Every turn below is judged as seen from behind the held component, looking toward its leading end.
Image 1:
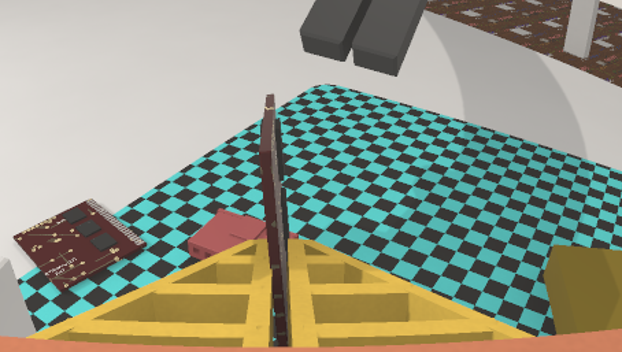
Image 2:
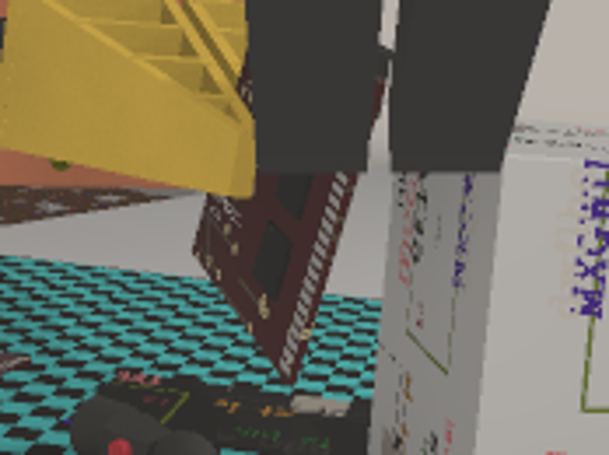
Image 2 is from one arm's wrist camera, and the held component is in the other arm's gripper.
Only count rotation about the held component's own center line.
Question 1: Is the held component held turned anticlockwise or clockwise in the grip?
anticlockwise
